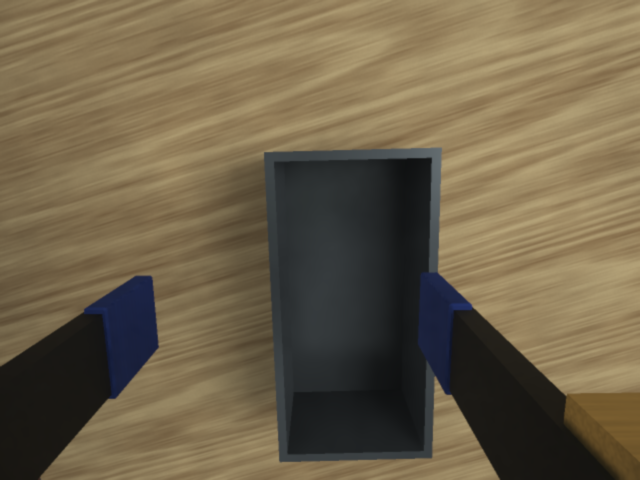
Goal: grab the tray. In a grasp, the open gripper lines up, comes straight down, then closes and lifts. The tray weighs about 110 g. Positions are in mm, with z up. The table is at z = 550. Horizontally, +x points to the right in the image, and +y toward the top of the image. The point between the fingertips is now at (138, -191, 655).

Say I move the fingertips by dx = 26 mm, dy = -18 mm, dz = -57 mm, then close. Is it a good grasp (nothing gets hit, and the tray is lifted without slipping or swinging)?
Yes.

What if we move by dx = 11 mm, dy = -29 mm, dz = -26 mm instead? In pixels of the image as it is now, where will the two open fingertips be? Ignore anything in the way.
(214, 358) and (427, 356)

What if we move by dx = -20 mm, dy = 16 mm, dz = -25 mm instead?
(124, 245) and (351, 243)

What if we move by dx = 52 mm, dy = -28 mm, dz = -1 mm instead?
(317, 388) and (566, 385)

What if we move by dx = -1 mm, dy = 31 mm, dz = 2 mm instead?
(142, 215) and (422, 213)

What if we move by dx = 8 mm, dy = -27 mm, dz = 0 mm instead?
(187, 388) and (440, 385)

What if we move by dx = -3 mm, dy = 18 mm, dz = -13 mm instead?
(157, 247) and (402, 244)

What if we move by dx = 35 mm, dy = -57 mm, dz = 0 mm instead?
(269, 468) and (511, 465)

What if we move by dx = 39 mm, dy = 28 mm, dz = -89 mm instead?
(294, 197) and (456, 196)
